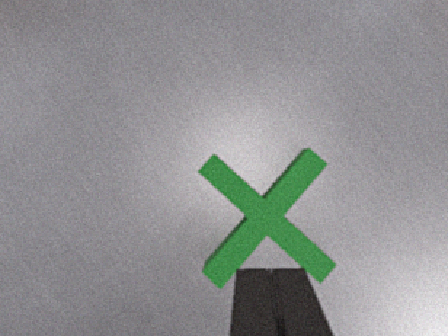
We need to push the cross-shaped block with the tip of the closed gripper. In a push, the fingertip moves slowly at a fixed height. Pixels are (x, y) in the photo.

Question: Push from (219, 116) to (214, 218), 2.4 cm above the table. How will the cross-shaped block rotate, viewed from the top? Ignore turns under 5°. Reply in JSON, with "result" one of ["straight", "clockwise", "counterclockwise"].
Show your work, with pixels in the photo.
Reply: In the photo, it goes mostly down.
The center of mass is at (264, 214).
The push's line passes left of the center of mass.
Pushing down, left of the center of mass, turns it counterclockwise.
Answer: {"result": "counterclockwise"}
